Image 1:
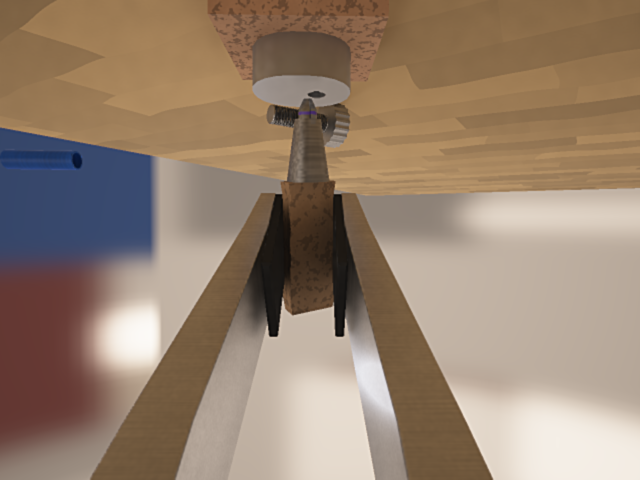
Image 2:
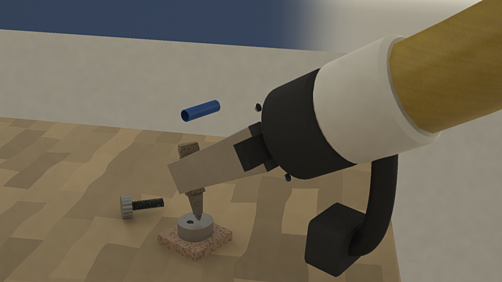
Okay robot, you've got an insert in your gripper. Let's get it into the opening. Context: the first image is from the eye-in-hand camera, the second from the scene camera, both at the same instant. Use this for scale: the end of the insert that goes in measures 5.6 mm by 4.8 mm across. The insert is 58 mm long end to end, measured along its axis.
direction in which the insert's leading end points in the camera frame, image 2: [0.11, 0.96, 0.27]

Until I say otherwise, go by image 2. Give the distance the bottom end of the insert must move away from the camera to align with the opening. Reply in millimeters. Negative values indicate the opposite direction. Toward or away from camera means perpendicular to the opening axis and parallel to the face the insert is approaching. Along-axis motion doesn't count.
3

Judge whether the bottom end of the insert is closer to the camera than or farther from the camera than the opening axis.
closer

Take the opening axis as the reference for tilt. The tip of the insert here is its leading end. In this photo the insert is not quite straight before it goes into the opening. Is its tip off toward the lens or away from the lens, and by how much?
Toward the lens, 6°

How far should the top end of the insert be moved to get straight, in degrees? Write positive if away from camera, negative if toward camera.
-6°

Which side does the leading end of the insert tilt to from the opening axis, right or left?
right

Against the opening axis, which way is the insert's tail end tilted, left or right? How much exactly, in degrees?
left, 8°

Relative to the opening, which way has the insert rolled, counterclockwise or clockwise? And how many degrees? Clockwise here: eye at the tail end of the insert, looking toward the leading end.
clockwise, 28°

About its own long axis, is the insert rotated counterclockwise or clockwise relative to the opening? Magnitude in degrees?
clockwise, 28°
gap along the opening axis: 3 mm

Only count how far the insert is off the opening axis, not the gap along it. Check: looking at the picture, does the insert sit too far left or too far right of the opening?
Too far right

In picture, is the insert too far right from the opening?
Yes
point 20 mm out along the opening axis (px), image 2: (190, 197)
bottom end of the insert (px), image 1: (307, 99)
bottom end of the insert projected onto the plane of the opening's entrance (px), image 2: (199, 223)
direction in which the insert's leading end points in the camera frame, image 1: [0.00, -0.98, -0.22]
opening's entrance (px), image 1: (316, 95)
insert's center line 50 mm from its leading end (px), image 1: (308, 280)
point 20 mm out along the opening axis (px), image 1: (315, 167)
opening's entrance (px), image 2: (190, 221)
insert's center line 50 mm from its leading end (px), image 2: (189, 154)
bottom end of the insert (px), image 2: (199, 219)
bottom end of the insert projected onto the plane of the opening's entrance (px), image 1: (307, 86)

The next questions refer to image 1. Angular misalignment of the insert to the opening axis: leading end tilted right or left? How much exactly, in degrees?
left, 1°

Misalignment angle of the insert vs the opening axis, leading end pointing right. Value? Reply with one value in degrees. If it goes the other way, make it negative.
-1
